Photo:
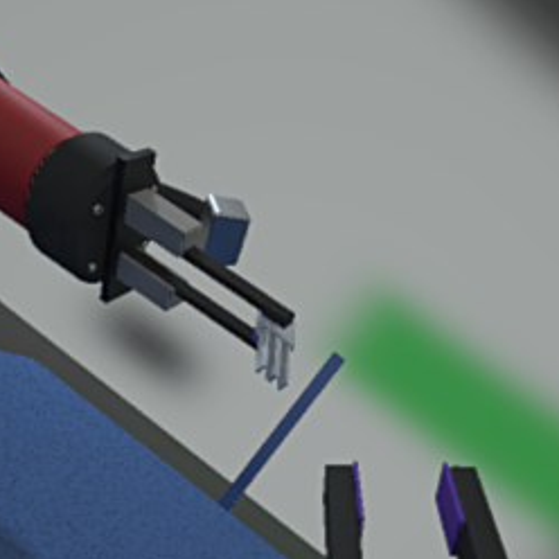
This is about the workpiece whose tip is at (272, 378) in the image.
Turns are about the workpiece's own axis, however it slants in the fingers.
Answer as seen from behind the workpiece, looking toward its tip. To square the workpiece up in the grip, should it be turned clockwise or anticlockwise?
Clockwise
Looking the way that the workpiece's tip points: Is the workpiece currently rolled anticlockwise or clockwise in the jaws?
Anticlockwise
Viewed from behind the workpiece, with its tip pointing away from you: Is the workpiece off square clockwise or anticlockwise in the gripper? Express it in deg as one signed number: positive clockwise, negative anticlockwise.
-27
